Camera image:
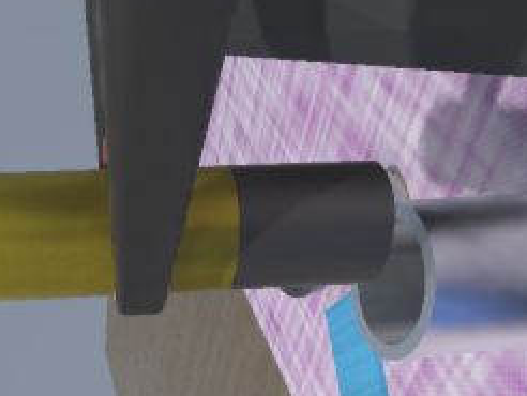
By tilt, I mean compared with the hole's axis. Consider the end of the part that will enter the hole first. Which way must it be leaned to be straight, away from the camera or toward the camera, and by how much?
Away from the camera, 5.1°
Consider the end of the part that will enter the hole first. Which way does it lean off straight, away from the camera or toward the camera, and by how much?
Toward the camera, 5.1°
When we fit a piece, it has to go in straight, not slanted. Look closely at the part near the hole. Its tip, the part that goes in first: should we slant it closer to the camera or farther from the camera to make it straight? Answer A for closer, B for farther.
B
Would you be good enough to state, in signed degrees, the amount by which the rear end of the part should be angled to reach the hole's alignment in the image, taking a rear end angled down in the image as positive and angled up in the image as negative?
+1.6°
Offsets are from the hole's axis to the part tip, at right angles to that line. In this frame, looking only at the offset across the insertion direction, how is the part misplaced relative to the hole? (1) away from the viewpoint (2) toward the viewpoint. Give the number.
2
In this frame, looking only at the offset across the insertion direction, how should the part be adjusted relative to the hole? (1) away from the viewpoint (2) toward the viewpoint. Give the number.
1
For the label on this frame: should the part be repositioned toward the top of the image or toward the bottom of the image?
Bottom
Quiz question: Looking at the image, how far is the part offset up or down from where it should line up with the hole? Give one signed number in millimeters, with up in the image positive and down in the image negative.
+10 mm
